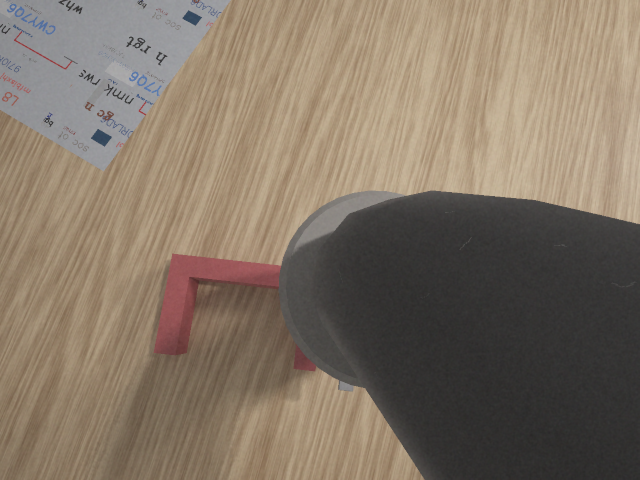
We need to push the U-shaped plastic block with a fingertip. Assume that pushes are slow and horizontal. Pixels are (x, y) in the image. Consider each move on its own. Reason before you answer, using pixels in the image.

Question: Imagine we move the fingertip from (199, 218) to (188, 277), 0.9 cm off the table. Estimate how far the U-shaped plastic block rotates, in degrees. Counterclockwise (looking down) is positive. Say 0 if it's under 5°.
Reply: Center of mass: (246, 297)
Looking along the push, its line passes 5.4 cm right of the center of mass.
Pushing on the right turns it counterclockwise.
Answer: 14

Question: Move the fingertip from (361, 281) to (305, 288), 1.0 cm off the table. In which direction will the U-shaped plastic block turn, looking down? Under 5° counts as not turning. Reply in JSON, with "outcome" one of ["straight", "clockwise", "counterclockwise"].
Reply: Center of mass: (246, 297)
Looking along the push, its line passes 0.1 cm right of the center of mass.
That leaves almost no lever to turn it.
Answer: {"outcome": "straight"}
